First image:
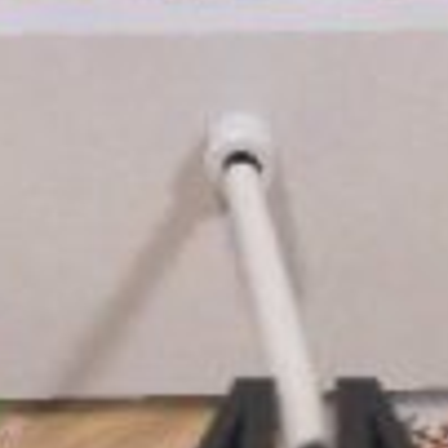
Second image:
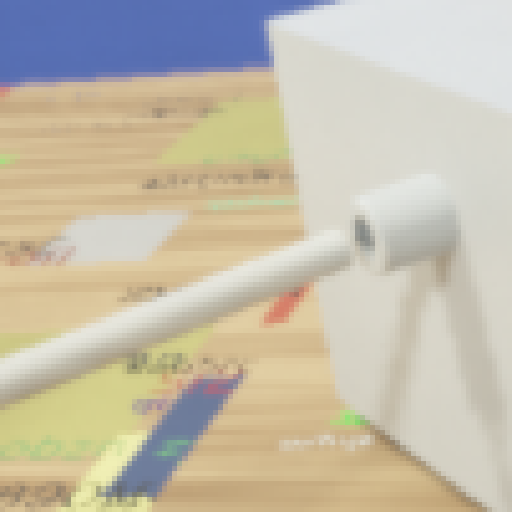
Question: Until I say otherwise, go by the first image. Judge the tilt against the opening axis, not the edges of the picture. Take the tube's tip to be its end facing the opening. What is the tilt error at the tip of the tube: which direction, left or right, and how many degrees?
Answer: Left, 5°
